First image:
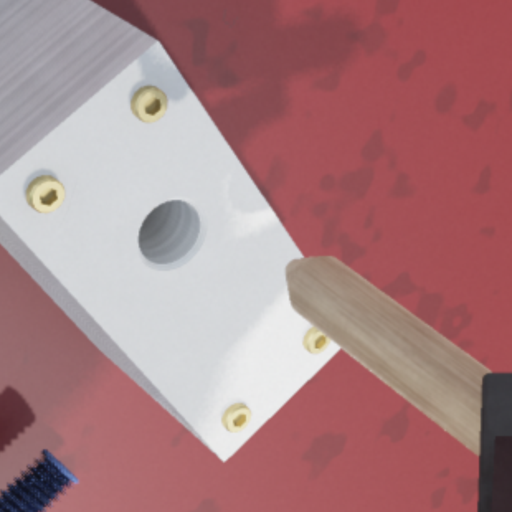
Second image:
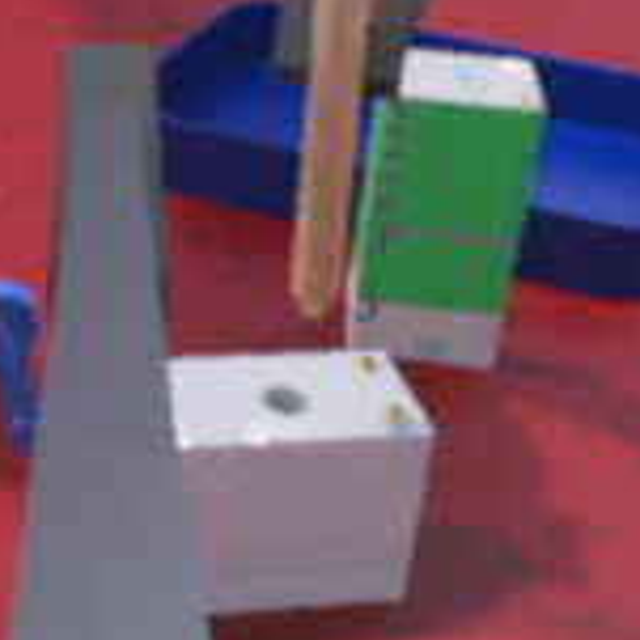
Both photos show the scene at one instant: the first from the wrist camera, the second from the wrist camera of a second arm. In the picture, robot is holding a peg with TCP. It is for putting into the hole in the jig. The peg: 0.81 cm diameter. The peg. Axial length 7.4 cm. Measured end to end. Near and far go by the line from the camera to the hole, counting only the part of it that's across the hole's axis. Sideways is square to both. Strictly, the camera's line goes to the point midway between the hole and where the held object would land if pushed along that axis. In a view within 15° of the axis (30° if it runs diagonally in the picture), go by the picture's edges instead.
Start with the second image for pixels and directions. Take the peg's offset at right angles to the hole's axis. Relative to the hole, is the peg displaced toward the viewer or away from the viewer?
Toward the viewer
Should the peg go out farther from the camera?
Yes
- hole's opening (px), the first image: [172, 234]
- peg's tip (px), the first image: [293, 268]
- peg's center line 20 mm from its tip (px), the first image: [395, 345]
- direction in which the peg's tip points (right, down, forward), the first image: [-0.68, -0.47, 0.57]
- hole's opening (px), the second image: [287, 398]
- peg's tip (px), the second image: [313, 314]
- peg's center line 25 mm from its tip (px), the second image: [325, 181]
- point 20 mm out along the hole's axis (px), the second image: [301, 301]
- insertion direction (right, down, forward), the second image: [-0.06, 0.87, 0.48]
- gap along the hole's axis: 2.1 cm
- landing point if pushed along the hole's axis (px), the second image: [298, 415]
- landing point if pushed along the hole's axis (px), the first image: [202, 203]
